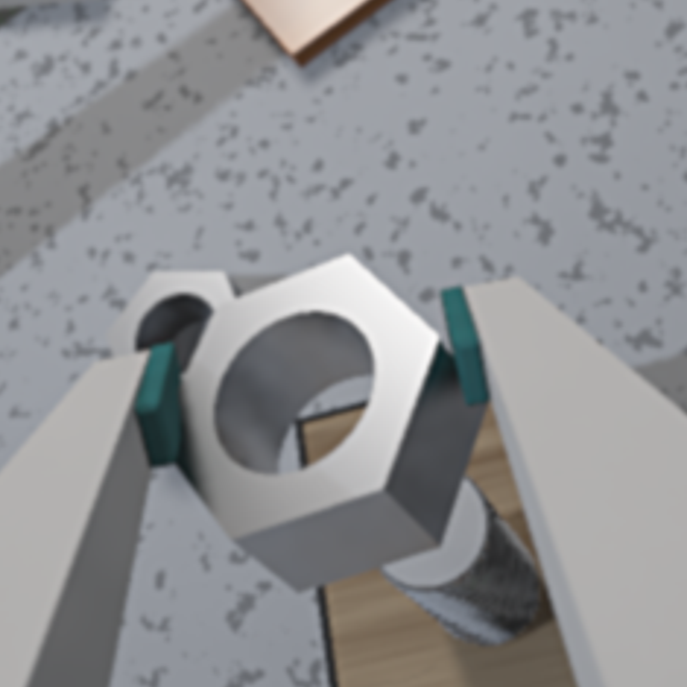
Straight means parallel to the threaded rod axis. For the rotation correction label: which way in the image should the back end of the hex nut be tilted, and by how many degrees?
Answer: Right, 8°
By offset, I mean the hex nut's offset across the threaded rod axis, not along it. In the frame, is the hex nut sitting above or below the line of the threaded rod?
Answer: Below
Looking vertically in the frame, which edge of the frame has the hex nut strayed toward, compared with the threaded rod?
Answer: The bottom edge
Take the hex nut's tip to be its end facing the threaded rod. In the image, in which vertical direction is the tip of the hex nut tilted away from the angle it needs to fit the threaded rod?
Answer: Down
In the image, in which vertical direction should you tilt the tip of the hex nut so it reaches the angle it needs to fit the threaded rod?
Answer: Up
